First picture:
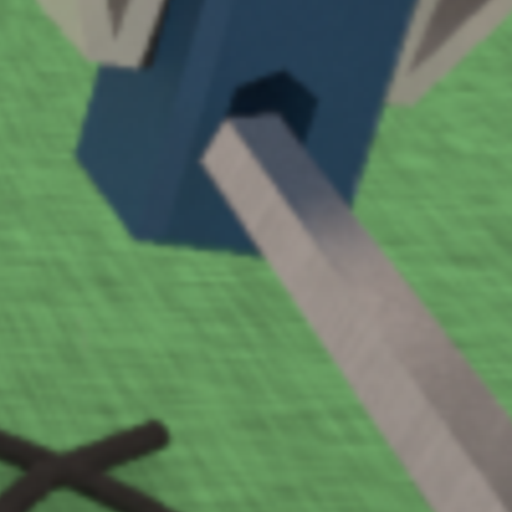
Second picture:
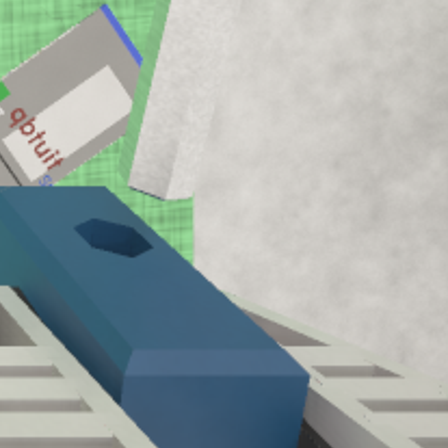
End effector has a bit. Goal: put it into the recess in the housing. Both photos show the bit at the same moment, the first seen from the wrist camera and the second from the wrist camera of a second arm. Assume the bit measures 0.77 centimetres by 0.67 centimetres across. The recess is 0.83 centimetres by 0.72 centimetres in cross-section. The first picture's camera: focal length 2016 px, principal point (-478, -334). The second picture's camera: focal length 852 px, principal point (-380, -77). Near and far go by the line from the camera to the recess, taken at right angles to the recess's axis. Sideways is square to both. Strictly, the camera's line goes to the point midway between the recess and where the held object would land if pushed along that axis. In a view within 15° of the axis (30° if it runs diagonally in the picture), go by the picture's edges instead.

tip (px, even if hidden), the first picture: (250, 153)
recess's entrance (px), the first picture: (270, 116)
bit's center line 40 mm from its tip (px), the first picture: (486, 484)
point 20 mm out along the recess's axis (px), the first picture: (394, 250)
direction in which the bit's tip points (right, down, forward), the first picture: [0.01, -0.24, 0.97]
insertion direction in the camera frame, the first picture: [-0.08, -0.26, 0.96]
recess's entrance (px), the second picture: (112, 237)
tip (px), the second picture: (152, 187)
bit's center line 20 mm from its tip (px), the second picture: (191, 24)
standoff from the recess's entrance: 0.0061 m
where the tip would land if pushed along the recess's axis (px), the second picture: (145, 234)
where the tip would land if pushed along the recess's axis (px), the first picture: (217, 116)
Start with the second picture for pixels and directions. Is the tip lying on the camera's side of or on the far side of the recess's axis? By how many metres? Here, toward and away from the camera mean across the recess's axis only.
far side, 0.0029 m
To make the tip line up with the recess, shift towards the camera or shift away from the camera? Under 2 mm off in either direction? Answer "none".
towards
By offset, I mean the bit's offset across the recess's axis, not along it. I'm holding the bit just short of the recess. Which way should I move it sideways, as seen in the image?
Left.
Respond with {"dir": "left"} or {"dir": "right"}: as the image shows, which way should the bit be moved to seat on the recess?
{"dir": "left"}
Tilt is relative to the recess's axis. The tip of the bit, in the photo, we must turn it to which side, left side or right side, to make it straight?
right
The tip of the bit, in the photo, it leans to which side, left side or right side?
left
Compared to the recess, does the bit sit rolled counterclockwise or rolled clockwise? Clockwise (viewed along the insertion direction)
clockwise
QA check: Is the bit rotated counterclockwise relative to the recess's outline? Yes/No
No
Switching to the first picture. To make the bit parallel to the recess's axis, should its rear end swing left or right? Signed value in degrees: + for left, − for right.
-3
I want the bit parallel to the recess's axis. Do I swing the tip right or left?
left
